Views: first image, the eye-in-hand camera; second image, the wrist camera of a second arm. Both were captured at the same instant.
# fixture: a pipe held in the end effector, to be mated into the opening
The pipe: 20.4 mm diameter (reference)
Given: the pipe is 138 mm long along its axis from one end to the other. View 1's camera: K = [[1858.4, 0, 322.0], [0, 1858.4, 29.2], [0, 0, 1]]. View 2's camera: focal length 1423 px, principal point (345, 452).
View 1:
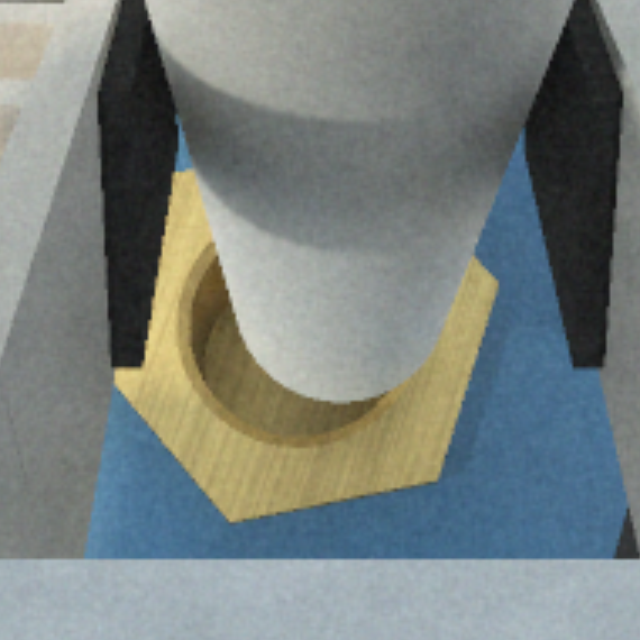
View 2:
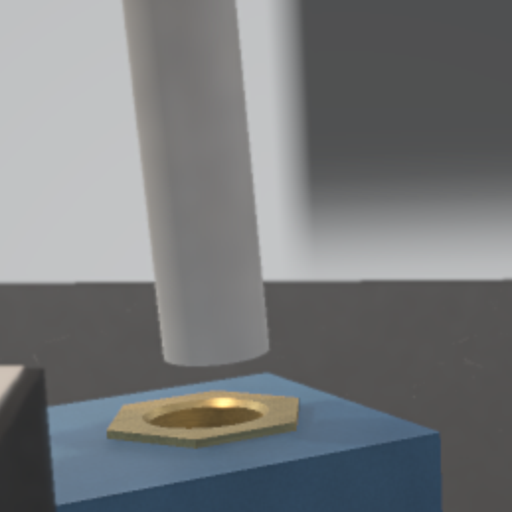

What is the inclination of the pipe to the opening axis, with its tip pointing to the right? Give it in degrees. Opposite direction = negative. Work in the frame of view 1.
0
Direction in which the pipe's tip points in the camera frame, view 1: [0.00, 0.30, 0.95]
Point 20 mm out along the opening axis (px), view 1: (296, 277)
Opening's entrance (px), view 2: (206, 413)
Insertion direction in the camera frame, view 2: [0.04, 0.96, 0.26]
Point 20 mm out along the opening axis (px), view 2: (199, 313)
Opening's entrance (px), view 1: (299, 322)
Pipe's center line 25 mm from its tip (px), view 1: (343, 242)
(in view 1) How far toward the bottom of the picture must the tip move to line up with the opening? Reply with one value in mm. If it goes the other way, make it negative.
0
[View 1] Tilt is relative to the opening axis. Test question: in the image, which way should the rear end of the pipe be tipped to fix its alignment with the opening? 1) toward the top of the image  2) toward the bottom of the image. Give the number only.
1
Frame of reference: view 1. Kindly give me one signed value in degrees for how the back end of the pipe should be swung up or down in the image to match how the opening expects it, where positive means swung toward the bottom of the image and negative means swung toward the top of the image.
-3°
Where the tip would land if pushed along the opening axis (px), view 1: (339, 320)
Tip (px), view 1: (340, 294)
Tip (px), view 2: (216, 353)
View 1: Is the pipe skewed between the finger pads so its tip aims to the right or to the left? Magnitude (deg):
0°
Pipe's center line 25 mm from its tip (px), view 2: (203, 224)
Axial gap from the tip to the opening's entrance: 12 mm
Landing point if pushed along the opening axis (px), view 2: (221, 415)
